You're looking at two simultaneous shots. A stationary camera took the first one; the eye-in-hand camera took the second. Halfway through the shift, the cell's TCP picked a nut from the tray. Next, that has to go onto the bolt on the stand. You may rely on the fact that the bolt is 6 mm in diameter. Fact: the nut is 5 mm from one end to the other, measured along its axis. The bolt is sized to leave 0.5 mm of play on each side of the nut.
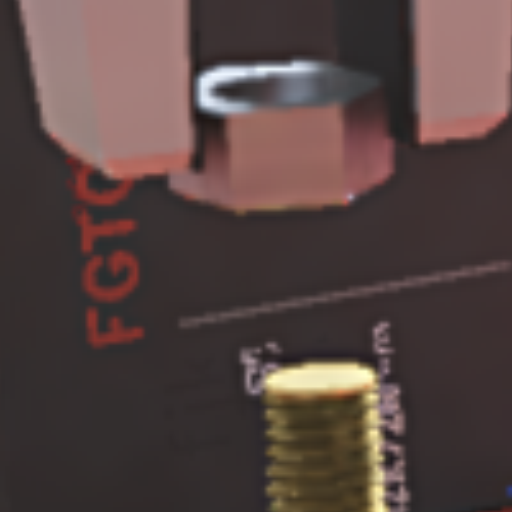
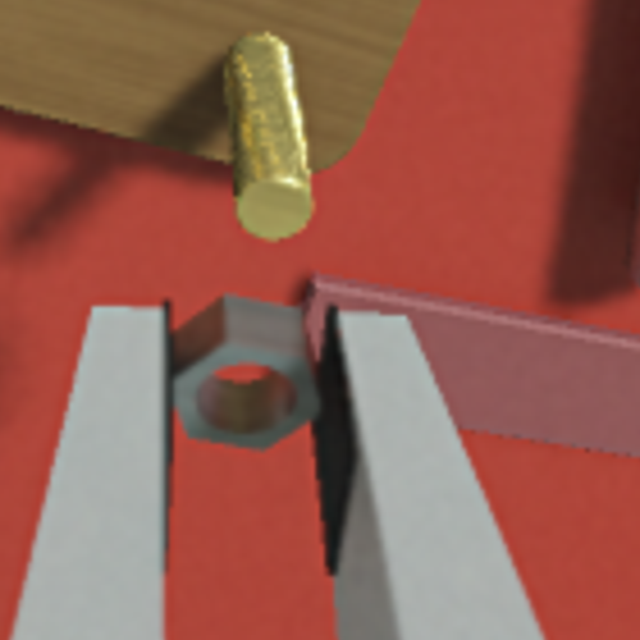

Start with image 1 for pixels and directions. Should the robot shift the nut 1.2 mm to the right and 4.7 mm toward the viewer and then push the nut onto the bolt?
No. That move goes the wrong way. Swing the nut's tail end 4° away from the viewer, pivoting on its leading end. Shift the nut 1.2 mm to the right and 4.7 mm away from the viewer. Then slide it straight on.
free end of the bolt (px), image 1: (319, 377)
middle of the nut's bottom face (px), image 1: (281, 186)
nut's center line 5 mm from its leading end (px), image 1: (276, 89)
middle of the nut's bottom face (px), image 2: (243, 346)
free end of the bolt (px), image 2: (274, 210)
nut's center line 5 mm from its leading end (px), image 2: (245, 398)
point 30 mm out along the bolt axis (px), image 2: (304, 508)
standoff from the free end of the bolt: 10.9 mm
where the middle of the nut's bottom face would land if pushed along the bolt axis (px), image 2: (237, 253)
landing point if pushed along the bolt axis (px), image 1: (296, 398)
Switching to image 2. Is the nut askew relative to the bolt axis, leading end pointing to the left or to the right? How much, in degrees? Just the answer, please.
right, 1°
